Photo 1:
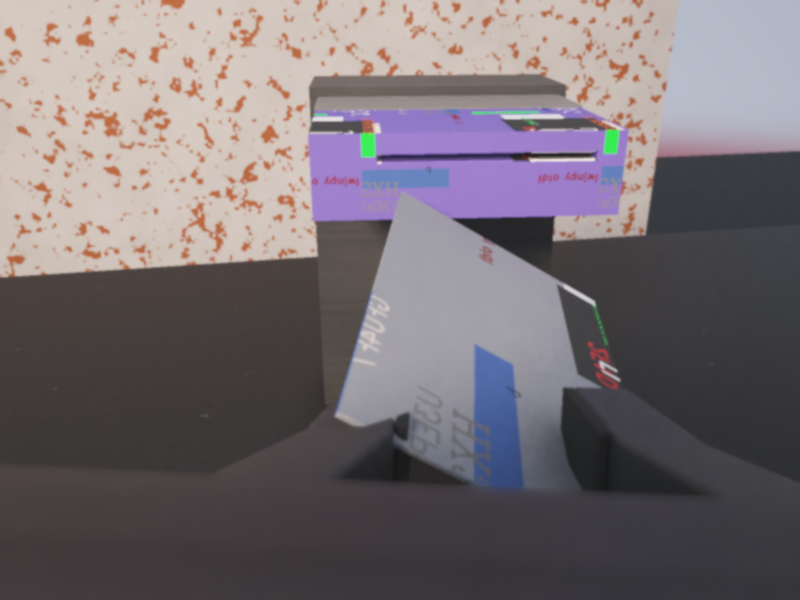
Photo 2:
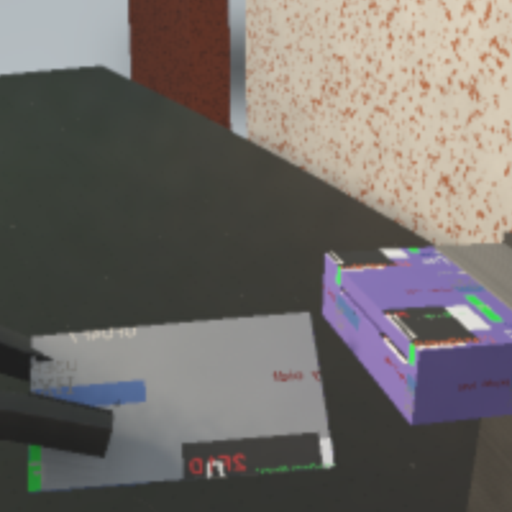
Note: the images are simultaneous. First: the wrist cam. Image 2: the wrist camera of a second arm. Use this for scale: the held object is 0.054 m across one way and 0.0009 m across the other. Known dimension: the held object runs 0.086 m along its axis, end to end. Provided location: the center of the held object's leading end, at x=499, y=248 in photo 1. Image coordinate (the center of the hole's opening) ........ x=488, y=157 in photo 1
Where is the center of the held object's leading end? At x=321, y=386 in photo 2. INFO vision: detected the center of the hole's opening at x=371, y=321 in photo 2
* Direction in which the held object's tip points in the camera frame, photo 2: [0.99, -0.08, -0.06]
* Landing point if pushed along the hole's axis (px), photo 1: x=488, y=230
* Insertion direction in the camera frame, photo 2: [0.99, -0.10, 0.11]

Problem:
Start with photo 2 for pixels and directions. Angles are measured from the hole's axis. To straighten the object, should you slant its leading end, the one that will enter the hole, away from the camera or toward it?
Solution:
away
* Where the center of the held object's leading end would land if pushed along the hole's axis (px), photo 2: x=368, y=381

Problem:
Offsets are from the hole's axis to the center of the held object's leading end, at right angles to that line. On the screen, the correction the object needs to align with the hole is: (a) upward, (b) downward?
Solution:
(a) upward

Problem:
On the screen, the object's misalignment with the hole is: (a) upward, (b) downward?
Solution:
(b) downward
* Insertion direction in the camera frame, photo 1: [-0.06, -0.40, 0.92]
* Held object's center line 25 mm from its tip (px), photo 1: x=503, y=295
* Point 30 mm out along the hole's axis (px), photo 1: x=514, y=187

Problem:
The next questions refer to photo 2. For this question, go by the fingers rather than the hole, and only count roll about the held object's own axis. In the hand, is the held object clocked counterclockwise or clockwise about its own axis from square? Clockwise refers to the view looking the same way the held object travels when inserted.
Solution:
Clockwise

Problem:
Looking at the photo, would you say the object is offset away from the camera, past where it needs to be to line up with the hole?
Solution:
Yes

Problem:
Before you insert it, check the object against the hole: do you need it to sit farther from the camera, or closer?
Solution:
Closer
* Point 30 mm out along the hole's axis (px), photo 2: x=270, y=329
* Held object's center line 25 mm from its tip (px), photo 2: x=236, y=393
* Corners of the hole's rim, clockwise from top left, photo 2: x=341, y=286, x=405, y=357, x=405, y=362, x=341, y=291

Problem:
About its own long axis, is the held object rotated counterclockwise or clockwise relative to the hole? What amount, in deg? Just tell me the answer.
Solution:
30° clockwise

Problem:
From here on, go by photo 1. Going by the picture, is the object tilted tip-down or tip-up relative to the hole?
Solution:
tip-up
